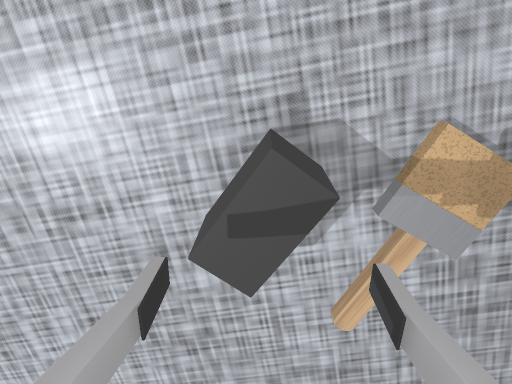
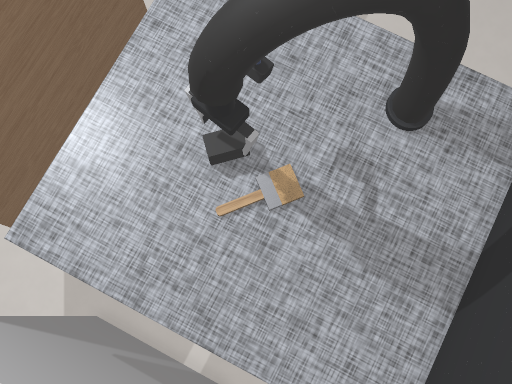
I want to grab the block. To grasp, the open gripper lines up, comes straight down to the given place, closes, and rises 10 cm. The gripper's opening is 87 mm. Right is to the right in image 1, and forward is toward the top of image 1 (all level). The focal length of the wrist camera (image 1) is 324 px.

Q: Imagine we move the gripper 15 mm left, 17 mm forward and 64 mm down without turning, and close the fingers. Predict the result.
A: A finger hits the block on the way in.

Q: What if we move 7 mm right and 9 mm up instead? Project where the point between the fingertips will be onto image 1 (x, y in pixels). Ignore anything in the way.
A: [286, 287]

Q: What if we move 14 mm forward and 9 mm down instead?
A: [269, 234]
